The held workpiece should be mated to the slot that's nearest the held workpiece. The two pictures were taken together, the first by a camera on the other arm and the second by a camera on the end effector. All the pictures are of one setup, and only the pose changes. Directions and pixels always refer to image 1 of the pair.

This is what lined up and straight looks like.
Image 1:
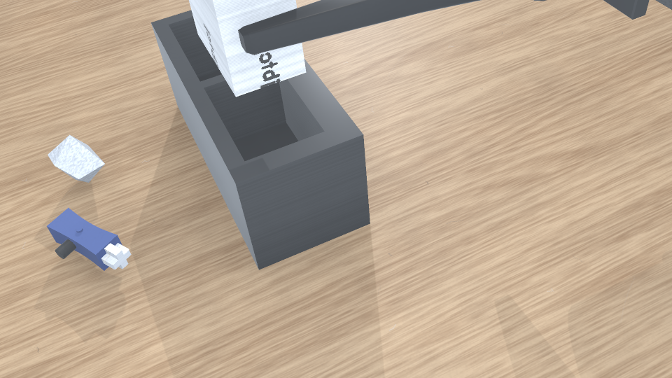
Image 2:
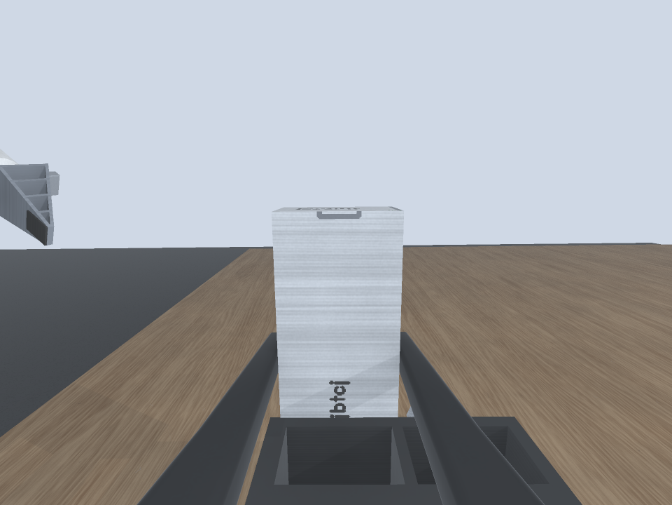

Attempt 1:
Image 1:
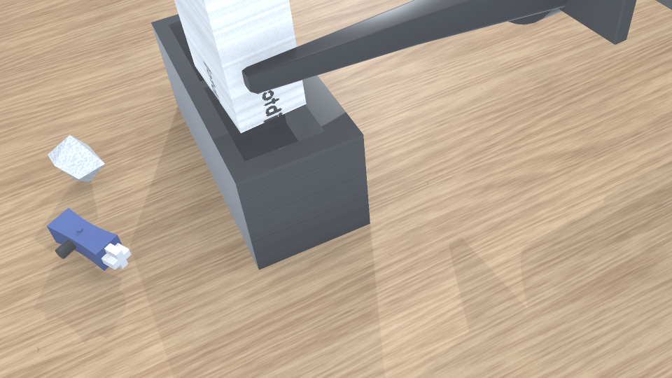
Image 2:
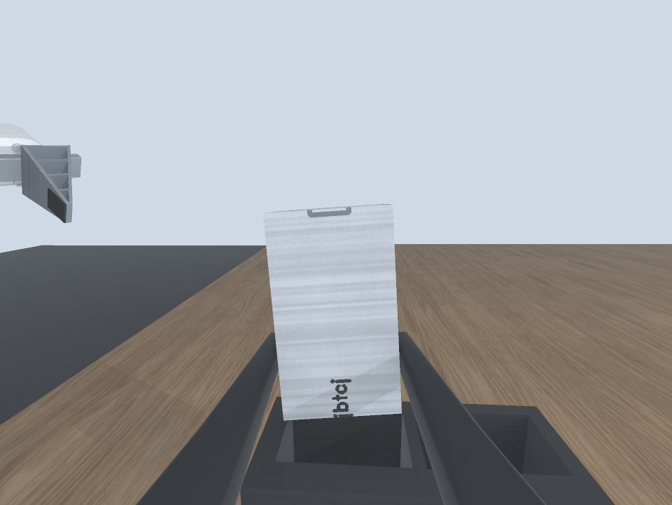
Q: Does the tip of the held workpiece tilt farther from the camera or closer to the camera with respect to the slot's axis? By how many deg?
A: 4° farther
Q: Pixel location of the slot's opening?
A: [261, 108]
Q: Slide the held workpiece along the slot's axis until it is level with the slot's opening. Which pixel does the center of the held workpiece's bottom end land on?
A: [254, 113]

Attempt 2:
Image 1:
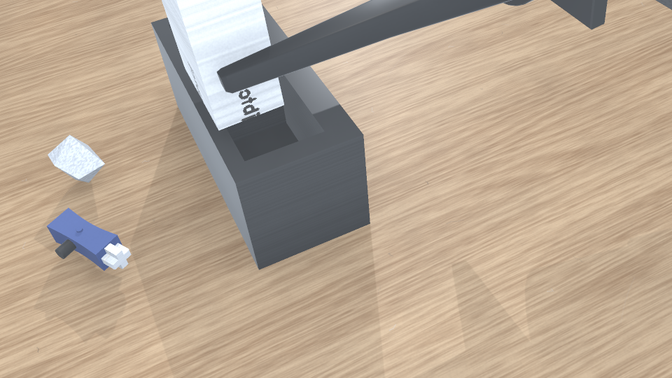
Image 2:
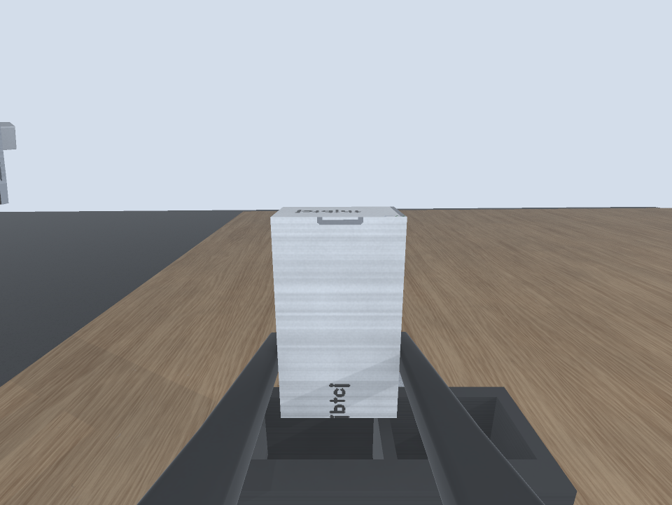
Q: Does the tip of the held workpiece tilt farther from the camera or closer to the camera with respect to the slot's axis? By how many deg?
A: 0°
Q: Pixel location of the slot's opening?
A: [261, 108]
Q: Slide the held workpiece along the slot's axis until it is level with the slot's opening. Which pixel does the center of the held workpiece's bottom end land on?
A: [236, 102]
